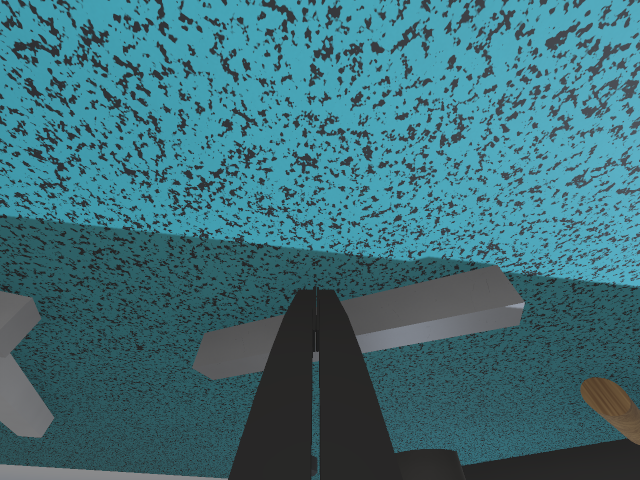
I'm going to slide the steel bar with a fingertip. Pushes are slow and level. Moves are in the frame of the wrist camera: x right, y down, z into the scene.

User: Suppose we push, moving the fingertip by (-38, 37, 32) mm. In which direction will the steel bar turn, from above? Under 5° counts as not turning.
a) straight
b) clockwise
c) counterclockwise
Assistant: c

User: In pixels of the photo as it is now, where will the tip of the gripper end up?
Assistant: (249, 351)

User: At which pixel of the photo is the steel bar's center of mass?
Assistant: (337, 329)

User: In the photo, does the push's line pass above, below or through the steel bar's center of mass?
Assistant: Above it
